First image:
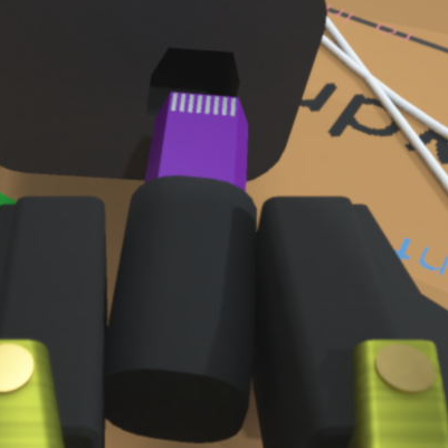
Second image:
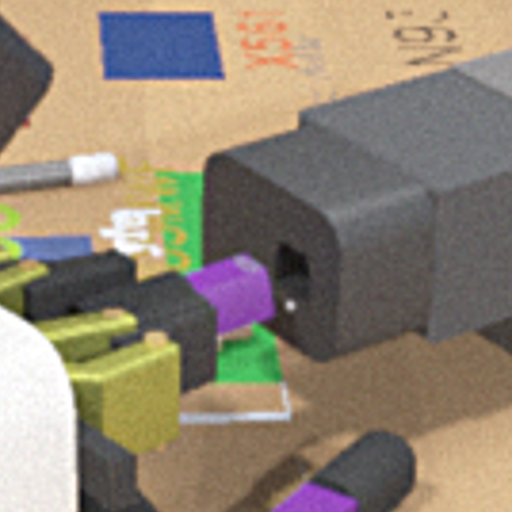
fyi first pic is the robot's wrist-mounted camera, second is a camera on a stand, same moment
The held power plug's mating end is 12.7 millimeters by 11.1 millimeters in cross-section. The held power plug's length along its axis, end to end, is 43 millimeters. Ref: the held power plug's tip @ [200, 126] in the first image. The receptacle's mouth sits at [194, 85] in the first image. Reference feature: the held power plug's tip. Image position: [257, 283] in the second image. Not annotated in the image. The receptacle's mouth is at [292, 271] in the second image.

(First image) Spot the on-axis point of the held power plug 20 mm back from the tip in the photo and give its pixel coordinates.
[189, 236]

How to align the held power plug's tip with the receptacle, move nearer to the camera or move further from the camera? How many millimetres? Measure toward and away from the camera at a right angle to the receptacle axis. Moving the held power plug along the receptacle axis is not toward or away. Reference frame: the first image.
0.1 mm nearer

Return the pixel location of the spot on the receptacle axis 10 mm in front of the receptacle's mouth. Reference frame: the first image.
[199, 126]

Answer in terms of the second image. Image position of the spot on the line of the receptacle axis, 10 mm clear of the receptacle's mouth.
[256, 282]

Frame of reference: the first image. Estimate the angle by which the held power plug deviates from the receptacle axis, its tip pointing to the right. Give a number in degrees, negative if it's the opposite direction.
9

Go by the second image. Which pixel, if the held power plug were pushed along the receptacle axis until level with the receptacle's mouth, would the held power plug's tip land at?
[293, 271]

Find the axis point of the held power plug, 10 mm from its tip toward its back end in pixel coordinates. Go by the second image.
[218, 296]

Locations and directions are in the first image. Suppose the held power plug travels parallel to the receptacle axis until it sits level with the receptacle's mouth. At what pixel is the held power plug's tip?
[195, 86]

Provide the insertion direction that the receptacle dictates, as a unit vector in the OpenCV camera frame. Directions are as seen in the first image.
[0.00, -0.75, 0.67]

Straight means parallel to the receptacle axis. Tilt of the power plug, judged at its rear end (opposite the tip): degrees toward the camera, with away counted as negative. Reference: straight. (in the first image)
-3°

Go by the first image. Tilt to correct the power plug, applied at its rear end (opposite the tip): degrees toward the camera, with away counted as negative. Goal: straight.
3°

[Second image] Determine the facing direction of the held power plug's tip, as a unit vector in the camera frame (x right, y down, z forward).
[0.86, -0.28, 0.43]

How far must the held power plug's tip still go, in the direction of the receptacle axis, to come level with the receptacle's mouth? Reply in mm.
9.8 mm

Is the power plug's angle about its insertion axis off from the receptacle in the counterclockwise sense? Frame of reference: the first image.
Yes.

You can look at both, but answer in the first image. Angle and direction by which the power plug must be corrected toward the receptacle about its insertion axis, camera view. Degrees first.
5° clockwise

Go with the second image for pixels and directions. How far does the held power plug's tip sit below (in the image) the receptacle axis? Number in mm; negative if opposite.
0.2

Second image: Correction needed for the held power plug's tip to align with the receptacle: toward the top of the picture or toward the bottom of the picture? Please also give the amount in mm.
0.2 mm up
